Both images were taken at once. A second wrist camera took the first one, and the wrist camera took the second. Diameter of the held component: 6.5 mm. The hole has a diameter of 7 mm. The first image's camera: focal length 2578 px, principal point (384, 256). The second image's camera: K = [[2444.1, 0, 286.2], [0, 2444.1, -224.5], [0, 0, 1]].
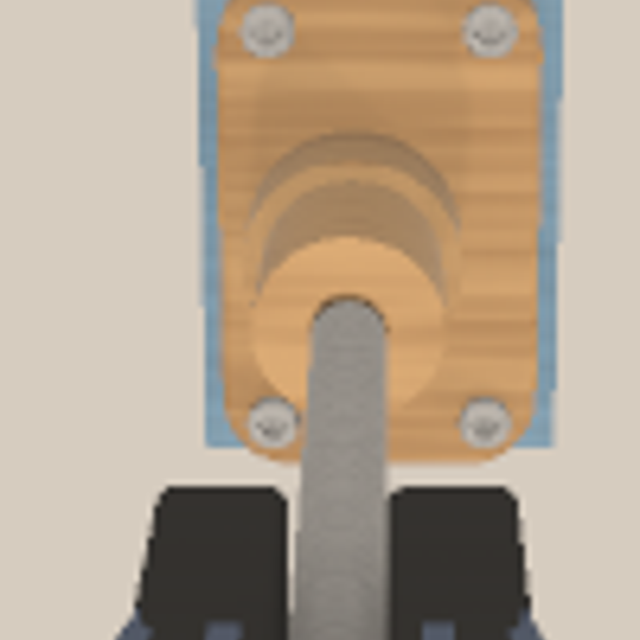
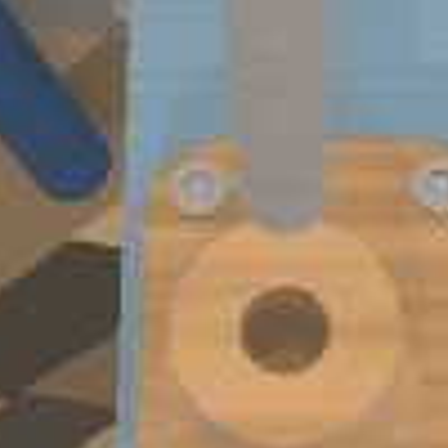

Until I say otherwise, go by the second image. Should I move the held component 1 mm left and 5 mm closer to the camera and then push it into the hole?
Yes. It's already straight, so go ahead.
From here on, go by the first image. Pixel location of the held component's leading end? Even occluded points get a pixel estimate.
(348, 334)
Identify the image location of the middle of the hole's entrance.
(348, 330)
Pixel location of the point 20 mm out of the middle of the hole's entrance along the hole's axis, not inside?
(344, 408)
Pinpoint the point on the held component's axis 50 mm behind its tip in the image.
(339, 581)
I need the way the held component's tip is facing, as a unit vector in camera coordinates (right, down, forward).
[0.00, -0.31, 0.95]
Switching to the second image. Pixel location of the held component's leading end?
(284, 195)
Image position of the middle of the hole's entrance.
(285, 328)
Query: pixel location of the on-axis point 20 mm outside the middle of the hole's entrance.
(278, 249)
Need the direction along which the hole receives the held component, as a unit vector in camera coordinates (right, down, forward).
[0.02, 0.48, 0.88]
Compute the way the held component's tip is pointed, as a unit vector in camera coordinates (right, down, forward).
[0.02, 0.48, 0.88]
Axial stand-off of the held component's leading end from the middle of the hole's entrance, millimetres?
16 mm
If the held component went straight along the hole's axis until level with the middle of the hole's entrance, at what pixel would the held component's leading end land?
(289, 262)
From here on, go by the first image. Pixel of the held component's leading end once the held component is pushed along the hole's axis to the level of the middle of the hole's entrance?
(351, 276)
